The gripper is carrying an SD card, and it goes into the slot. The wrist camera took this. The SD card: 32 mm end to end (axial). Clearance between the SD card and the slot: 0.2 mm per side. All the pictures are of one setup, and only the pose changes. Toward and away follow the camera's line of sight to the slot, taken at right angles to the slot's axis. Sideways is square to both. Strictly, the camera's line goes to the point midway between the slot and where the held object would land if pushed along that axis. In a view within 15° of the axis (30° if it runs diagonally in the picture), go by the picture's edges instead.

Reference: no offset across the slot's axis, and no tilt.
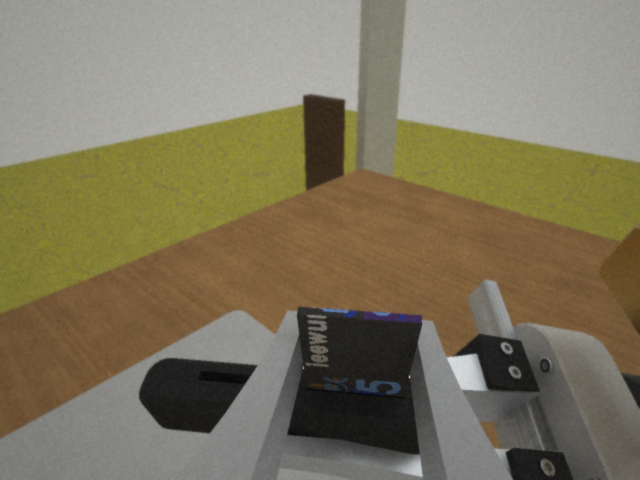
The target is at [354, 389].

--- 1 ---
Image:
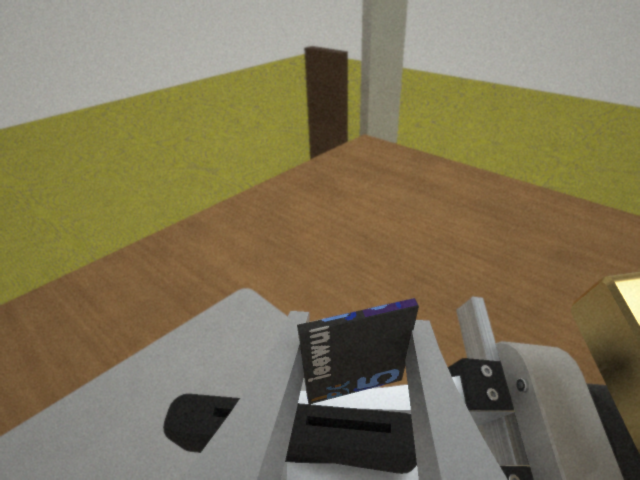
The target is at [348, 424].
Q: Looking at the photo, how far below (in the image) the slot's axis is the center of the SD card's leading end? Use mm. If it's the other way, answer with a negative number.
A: -2.6
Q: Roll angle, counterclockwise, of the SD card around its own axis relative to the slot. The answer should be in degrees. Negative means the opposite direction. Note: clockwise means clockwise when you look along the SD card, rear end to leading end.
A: 20
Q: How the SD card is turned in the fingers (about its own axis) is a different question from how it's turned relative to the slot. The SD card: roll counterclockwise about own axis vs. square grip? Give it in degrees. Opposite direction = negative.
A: 20
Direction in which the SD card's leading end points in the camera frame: [0.03, 0.71, 0.70]

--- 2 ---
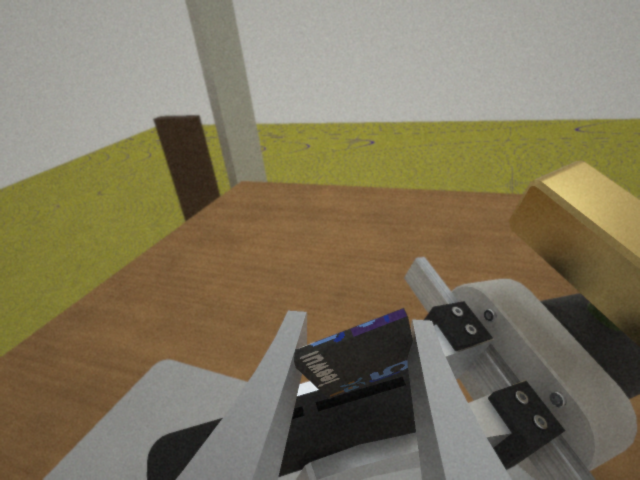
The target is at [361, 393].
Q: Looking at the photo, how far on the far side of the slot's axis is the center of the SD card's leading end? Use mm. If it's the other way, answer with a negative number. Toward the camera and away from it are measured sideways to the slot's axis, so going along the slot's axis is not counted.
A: 1.3
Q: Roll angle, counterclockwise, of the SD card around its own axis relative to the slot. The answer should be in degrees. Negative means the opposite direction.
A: -1
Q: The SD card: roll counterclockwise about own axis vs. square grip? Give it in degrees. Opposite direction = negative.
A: 22
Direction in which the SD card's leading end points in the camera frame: [0.24, 0.54, 0.81]

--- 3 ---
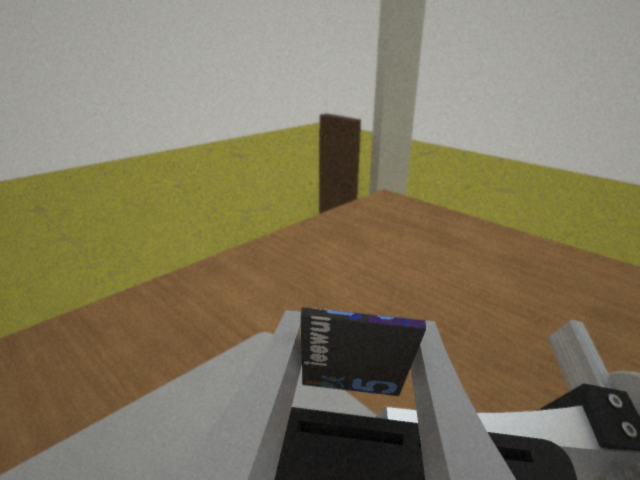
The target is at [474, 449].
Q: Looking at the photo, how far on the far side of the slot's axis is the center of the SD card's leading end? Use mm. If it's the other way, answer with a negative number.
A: 3.0
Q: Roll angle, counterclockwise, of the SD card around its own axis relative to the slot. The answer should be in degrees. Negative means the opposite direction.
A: 2
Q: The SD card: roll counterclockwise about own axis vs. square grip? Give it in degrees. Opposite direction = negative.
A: 0
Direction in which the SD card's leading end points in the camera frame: [-0.03, 0.68, 0.73]

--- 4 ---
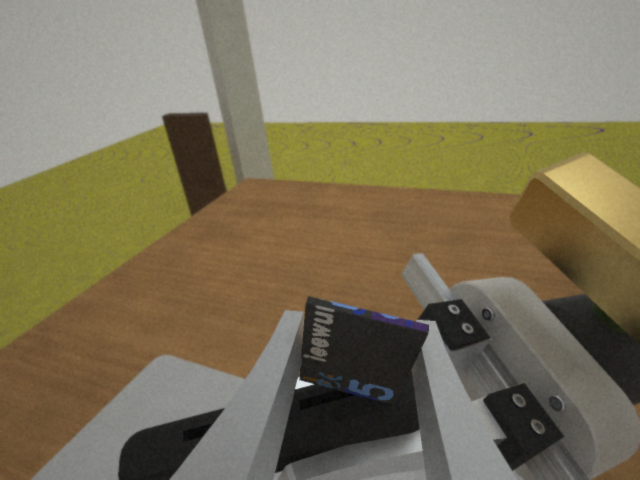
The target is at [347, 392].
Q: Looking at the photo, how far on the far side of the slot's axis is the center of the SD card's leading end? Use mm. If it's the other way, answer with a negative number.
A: 0.0
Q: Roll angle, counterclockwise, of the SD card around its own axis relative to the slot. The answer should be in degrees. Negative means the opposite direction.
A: -28
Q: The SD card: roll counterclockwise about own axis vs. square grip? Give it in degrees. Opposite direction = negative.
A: -7
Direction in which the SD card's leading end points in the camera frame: [-0.08, 0.71, 0.70]

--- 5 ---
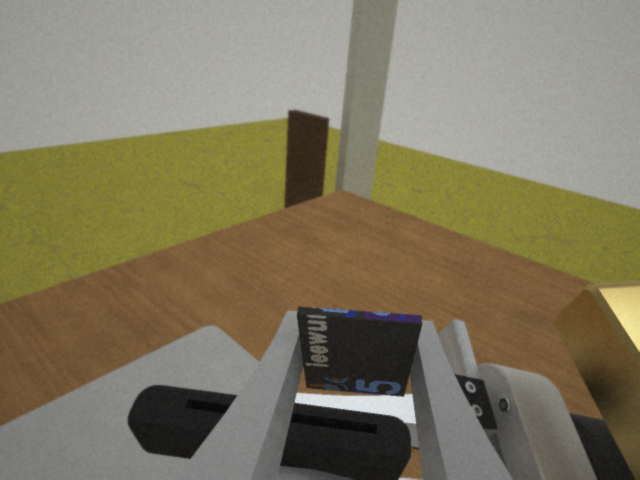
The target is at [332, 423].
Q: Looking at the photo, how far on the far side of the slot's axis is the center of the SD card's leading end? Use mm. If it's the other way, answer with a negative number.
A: 3.0
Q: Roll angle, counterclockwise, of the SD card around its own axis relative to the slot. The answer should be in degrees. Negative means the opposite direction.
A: 0
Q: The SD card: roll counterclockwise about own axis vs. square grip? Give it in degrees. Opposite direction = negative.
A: 0
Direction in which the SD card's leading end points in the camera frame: [0.03, 0.71, 0.70]

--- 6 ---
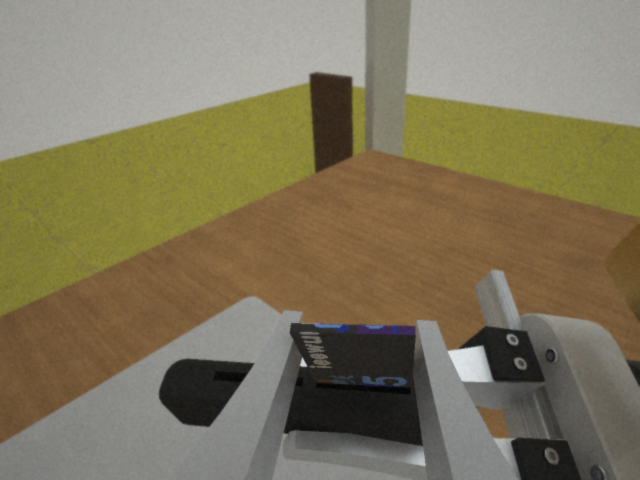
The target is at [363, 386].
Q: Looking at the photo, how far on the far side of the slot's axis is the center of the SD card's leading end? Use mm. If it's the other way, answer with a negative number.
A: 0.0
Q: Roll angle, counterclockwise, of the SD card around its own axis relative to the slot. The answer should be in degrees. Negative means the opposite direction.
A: 0
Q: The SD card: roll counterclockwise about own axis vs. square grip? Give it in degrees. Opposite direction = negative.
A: 0
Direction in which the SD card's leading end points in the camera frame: [0.14, 0.59, 0.79]

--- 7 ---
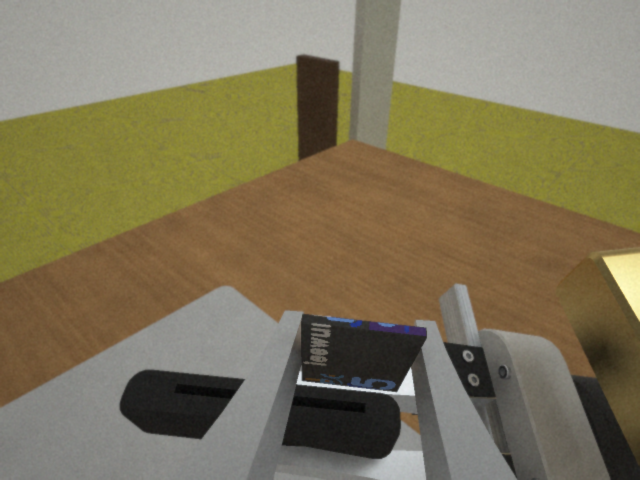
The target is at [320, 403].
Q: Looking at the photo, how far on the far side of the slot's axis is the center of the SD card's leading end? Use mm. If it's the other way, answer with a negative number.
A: 2.1
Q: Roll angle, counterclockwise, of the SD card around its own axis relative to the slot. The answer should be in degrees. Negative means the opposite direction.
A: 0
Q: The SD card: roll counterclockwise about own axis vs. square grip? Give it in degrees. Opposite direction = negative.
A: 0
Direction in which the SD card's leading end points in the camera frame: [-0.04, 0.62, 0.78]
